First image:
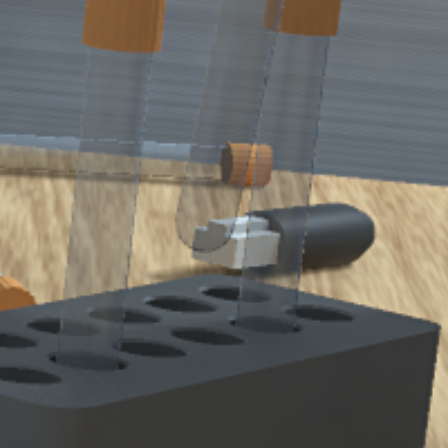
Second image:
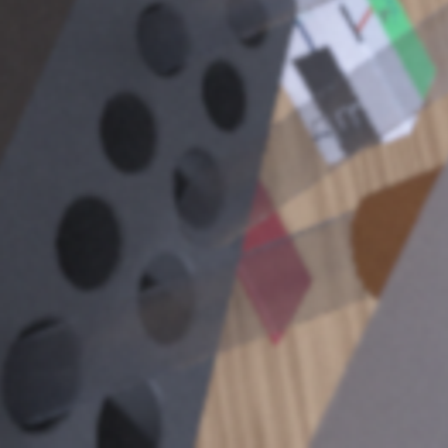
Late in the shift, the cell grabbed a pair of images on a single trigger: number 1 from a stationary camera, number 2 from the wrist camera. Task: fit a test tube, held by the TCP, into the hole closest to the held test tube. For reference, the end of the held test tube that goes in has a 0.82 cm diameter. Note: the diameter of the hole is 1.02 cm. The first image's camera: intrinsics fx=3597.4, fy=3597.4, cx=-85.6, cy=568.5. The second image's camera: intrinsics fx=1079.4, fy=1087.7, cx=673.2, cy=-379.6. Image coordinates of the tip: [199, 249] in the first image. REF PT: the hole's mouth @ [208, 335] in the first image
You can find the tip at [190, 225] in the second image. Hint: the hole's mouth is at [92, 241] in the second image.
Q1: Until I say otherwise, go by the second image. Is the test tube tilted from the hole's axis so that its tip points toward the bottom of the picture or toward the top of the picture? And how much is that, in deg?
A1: down, 11.2°
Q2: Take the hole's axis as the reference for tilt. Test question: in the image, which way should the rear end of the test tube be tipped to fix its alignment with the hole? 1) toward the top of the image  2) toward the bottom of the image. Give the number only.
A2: 2
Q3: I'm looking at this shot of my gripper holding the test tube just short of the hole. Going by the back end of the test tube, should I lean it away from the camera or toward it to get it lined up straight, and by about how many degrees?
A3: Away from the camera, 3.9°
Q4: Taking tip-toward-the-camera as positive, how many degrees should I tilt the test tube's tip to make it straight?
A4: 3.9 degrees
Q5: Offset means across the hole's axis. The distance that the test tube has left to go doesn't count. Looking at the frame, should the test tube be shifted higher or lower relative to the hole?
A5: Higher
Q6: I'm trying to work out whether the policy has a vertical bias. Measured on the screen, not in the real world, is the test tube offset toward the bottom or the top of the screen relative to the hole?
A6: Bottom
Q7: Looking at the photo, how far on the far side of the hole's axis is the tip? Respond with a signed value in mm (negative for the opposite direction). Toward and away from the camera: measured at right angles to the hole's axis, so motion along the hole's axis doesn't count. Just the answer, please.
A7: 2.3
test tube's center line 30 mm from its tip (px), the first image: [243, 43]
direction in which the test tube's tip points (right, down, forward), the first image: [-0.16, 0.88, 0.45]
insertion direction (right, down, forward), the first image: [-0.09, 0.96, 0.27]
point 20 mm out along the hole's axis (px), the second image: [234, 184]
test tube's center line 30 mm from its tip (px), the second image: [383, 92]
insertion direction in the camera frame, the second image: [-0.91, 0.40, 0.13]
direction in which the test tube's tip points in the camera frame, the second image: [-0.80, 0.58, 0.12]
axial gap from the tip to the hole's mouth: 11.4 mm
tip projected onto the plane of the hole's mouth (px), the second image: [109, 257]
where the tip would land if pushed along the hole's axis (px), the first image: [189, 330]
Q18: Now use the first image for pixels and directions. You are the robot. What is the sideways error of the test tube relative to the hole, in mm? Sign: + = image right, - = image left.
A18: -2.6 mm
